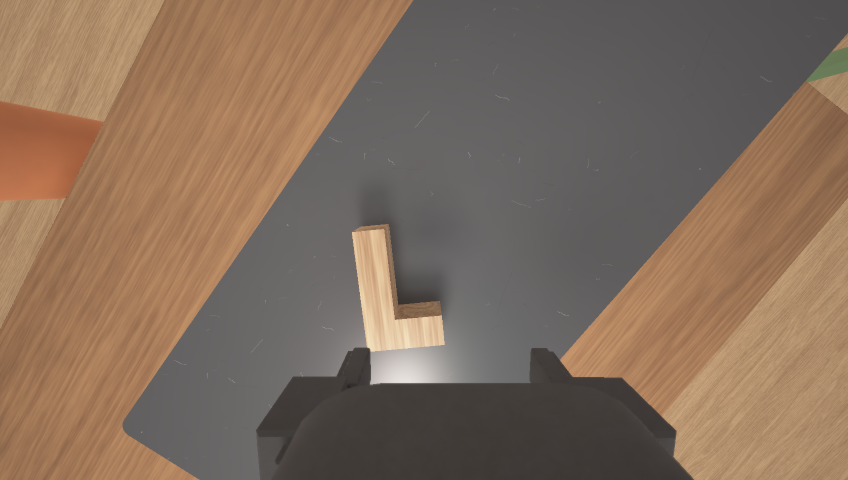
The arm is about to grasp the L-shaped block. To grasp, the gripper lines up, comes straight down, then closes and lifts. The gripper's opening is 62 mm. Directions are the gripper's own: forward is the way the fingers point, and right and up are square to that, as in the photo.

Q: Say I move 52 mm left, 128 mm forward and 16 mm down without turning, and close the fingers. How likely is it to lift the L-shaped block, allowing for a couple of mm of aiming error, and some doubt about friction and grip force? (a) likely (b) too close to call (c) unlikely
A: b

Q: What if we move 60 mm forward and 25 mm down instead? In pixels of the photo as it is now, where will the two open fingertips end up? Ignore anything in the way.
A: [388, 350] and [496, 351]

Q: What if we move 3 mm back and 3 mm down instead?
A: [369, 374] and [531, 374]
